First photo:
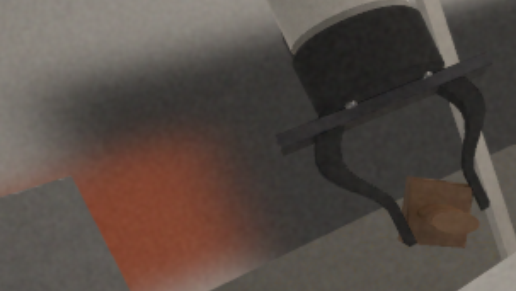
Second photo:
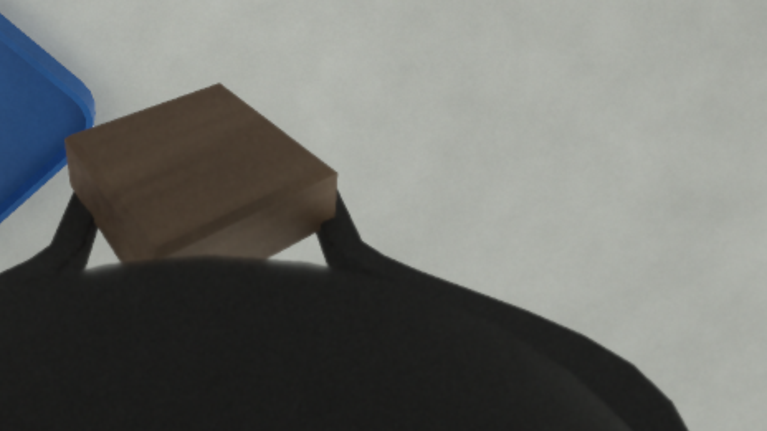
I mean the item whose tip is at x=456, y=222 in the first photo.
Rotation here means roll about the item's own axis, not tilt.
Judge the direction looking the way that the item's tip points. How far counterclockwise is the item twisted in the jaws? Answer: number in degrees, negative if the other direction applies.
+32
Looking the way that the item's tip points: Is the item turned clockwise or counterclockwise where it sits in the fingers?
Counterclockwise
